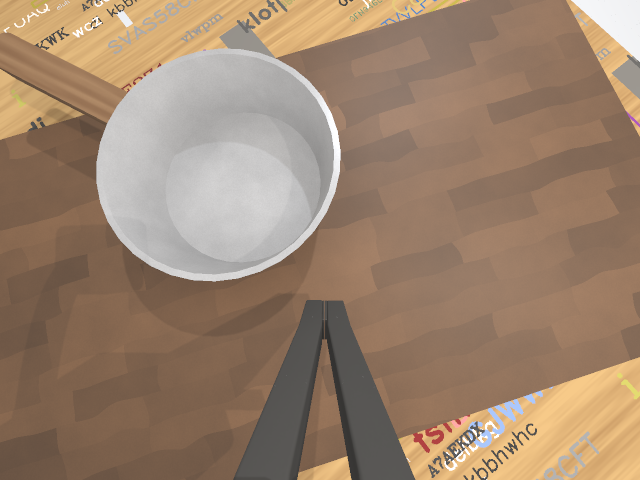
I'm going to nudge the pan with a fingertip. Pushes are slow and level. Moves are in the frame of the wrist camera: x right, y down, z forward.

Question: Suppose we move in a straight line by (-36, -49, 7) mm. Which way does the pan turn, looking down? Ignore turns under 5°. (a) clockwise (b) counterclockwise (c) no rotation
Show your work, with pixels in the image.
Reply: The push goes from (324, 309) to (263, 223).
In the image, it goes mostly up.
The center of mass is at (227, 172). Projected to the push's height, it's at (218, 164).
The push's line passes through the center of mass.
Pushing up, through the center of mass, slides it with almost no turn.
Answer: c
